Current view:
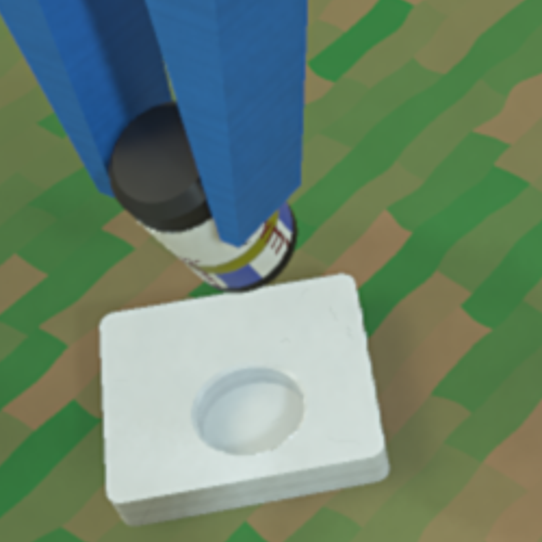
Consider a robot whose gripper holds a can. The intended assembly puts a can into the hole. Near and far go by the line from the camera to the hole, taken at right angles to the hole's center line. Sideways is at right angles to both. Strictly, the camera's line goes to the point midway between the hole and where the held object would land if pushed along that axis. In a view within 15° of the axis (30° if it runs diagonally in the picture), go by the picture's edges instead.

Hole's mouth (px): [249, 407]
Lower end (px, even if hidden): [249, 245]
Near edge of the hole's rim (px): [264, 449]
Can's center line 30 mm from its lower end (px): [164, 157]
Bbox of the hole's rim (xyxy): [195, 364, 304, 452]
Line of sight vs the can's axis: 37°
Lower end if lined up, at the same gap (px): [195, 271]
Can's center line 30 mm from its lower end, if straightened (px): [204, 109]
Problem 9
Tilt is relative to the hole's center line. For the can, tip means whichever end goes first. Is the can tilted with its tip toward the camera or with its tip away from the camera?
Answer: It's tilted 12° with its tip away from the camera.
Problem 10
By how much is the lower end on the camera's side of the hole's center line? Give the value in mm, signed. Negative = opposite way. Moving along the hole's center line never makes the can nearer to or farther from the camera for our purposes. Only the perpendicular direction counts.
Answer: -2.5
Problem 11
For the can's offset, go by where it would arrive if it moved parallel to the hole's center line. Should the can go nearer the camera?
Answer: Yes
